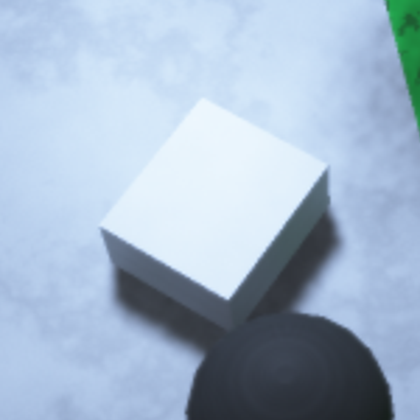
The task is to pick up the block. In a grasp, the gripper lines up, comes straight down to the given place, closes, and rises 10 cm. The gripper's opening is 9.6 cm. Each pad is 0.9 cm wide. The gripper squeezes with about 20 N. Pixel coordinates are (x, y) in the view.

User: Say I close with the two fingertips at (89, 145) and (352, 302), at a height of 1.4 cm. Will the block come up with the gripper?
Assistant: Yes
